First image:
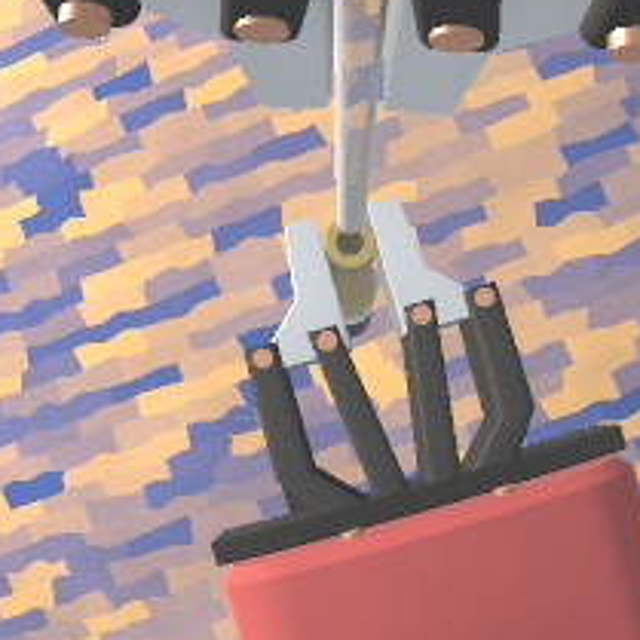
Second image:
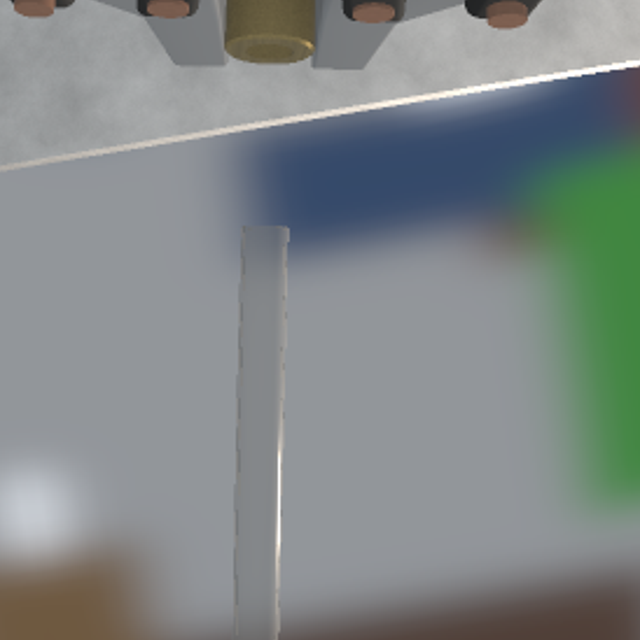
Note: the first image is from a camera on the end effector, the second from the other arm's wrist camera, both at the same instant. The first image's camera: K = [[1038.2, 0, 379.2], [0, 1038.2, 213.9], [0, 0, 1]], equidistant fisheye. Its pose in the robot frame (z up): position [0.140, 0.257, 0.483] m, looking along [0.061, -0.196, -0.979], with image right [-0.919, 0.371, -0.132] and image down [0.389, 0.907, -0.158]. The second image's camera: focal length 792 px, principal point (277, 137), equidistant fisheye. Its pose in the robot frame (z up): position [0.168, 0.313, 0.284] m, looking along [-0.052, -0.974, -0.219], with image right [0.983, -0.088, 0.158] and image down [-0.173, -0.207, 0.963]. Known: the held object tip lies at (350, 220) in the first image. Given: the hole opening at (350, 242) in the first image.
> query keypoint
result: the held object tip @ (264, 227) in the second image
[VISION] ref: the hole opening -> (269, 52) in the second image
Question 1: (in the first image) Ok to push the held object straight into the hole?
Yes. It's lined up and straight, so slide it straight in.
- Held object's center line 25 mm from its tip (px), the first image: (352, 190)
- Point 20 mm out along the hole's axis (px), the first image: (350, 223)
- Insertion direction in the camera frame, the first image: [-0.04, 0.23, 0.97]
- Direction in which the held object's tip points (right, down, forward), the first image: [-0.04, 0.23, 0.97]
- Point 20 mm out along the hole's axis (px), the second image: (265, 202)
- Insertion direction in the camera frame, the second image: [0.02, -0.98, 0.21]
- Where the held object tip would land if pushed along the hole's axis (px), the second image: (269, 52)
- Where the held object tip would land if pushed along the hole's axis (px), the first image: (350, 242)
